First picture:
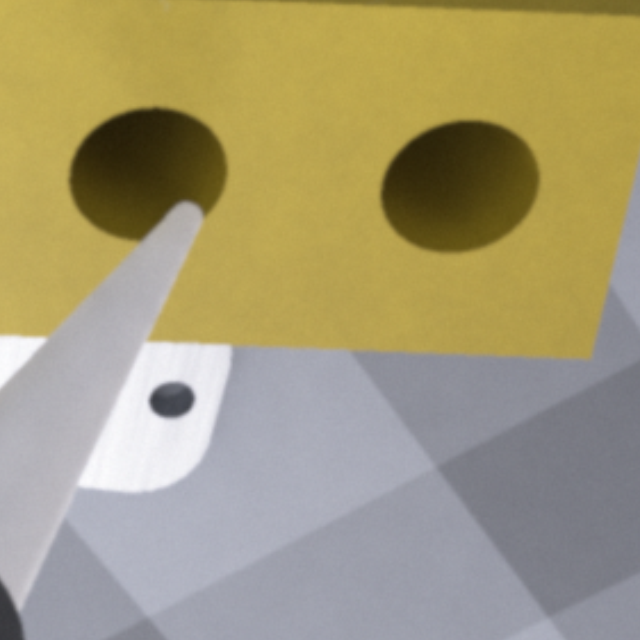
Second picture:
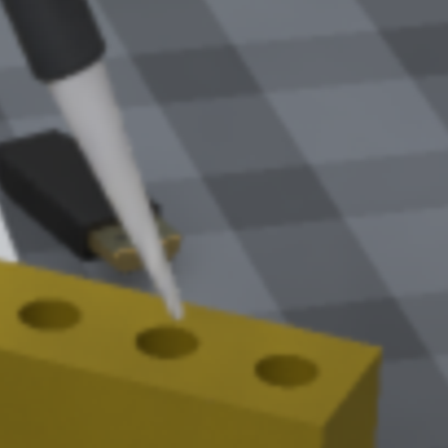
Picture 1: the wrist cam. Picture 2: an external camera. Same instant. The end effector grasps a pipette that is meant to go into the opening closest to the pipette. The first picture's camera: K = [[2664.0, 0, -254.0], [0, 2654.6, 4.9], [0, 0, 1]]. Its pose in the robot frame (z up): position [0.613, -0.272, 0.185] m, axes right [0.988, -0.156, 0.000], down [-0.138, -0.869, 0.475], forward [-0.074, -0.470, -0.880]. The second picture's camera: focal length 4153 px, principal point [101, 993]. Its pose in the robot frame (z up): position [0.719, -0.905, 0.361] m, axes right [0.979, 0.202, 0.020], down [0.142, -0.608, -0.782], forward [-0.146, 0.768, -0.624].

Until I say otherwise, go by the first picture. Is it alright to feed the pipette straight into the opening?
No. Swing the pipette's rear end 25° right and 10° to the far side, pivoting on its leading end. Shift the pipette 2 mm left. Then slide it straight in.
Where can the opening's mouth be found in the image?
[148, 175]
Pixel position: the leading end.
[188, 215]
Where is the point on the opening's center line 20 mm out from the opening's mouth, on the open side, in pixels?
[196, 367]
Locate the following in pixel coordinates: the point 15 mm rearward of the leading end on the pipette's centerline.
[102, 338]
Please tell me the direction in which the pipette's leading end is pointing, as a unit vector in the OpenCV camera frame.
[0.45, -0.40, 0.80]
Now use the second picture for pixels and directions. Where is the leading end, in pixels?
[179, 317]
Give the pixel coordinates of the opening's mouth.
[167, 342]
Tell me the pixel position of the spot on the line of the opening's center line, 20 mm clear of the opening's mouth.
[171, 222]
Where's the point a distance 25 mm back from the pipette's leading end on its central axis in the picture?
[114, 165]
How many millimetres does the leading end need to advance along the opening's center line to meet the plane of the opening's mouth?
5 mm
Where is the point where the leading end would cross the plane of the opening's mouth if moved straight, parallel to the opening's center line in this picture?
[178, 344]
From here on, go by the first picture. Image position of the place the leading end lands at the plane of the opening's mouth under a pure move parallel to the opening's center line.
[177, 174]
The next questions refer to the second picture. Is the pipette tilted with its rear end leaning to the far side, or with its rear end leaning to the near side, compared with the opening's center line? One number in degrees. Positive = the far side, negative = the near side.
11
